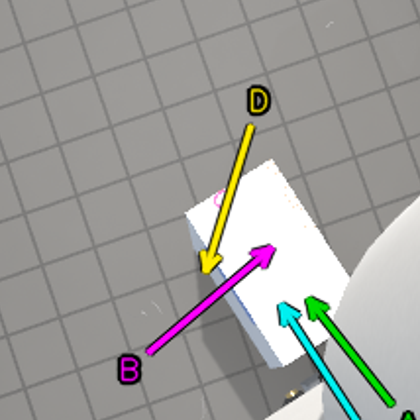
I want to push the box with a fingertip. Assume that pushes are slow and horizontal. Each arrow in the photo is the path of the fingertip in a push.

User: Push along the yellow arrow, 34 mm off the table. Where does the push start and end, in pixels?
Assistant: From (250, 126) to (206, 270)

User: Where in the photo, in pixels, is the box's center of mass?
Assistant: (270, 276)

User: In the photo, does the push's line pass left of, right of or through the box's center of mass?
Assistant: Left of it

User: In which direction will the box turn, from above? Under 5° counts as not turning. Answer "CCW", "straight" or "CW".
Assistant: CCW
